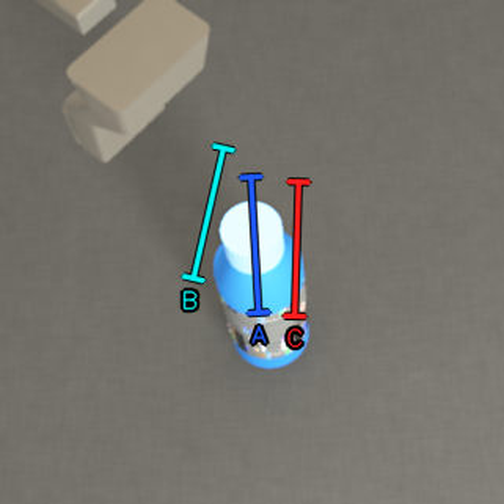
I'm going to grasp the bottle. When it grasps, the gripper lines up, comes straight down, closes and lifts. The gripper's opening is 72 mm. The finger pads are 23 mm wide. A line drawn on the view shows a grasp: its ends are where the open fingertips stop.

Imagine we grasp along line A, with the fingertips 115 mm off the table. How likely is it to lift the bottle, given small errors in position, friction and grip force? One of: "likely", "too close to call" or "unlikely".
likely
